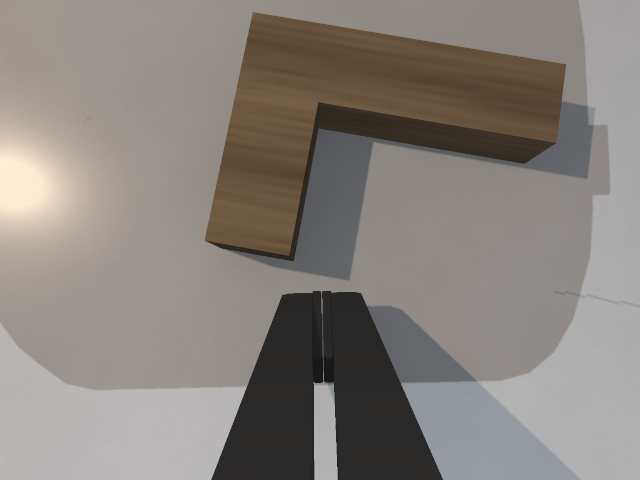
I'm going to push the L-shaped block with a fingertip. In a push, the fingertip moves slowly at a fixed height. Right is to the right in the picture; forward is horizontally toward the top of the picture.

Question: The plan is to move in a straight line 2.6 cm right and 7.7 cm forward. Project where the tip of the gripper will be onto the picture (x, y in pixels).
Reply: (424, 0)

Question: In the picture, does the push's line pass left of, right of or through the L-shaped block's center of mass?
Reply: Right of it

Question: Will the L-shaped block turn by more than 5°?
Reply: Yes

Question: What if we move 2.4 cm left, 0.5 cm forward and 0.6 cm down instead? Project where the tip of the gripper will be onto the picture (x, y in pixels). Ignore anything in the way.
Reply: (226, 284)

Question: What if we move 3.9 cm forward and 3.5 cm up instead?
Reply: (321, 80)
